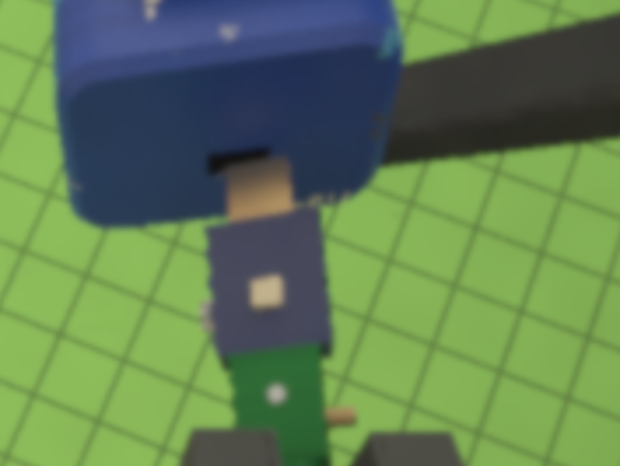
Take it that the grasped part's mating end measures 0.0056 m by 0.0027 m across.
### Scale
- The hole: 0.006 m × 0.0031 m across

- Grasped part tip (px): (257, 168)
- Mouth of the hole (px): (238, 161)
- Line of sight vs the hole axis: 48°
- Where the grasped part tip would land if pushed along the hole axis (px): (255, 156)
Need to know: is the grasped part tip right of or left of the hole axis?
Right
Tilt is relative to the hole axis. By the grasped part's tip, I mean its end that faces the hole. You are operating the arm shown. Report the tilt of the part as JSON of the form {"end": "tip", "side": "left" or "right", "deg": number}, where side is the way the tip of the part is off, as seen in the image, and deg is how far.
{"end": "tip", "side": "right", "deg": 2}
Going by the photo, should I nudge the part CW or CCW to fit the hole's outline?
Nudge it 9° CW.
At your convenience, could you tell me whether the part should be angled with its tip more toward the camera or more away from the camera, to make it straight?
Away
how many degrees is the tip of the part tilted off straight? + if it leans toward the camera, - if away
+14°
